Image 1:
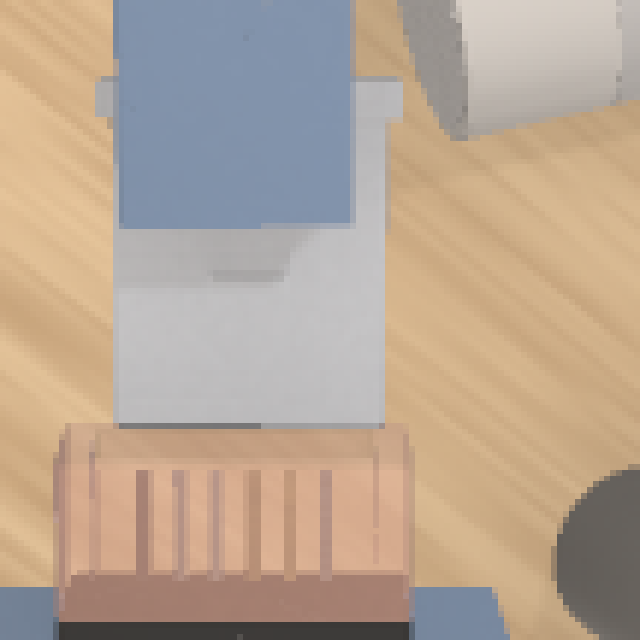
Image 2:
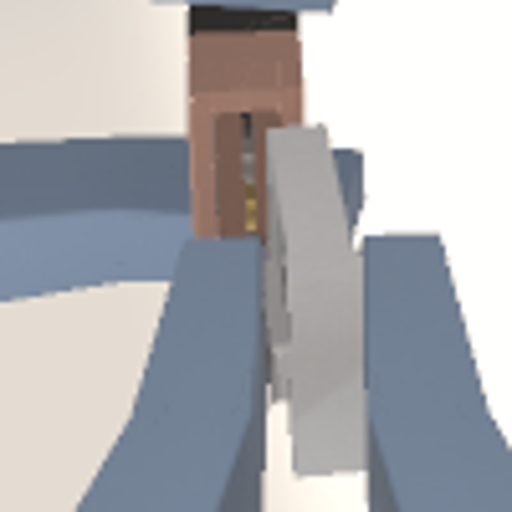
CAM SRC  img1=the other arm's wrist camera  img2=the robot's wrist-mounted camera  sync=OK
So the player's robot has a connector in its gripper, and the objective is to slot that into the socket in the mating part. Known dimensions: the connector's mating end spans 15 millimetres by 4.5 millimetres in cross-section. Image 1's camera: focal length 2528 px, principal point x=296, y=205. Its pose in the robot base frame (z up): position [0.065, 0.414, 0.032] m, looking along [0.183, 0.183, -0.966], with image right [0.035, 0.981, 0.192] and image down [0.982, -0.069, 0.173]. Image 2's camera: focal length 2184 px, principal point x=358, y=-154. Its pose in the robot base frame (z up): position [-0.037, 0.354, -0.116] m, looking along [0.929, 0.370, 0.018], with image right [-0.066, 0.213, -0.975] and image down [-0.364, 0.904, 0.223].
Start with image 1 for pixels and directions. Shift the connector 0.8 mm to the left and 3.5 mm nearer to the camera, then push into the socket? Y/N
No. Swing the connector's back end 4 degrees nearer to the camera, pivoting on its leading end. Then make that move, and push it straight in.
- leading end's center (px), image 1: x=249, y=420
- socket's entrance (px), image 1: x=234, y=444
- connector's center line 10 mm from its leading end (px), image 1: x=249, y=245
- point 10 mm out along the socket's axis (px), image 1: x=233, y=266
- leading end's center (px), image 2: x=298, y=212
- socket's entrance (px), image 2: x=250, y=203
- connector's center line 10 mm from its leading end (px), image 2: x=313, y=291
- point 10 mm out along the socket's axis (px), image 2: x=252, y=282
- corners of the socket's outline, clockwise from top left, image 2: x=210, y=113, x=280, y=110, x=287, y=290, x=220, y=293
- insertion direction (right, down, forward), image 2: [-0.06, -0.40, 0.92]
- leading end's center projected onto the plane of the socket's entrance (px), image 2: x=298, y=209
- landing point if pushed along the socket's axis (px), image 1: x=249, y=426

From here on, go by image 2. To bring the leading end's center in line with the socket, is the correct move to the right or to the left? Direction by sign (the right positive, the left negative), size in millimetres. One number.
-3.5
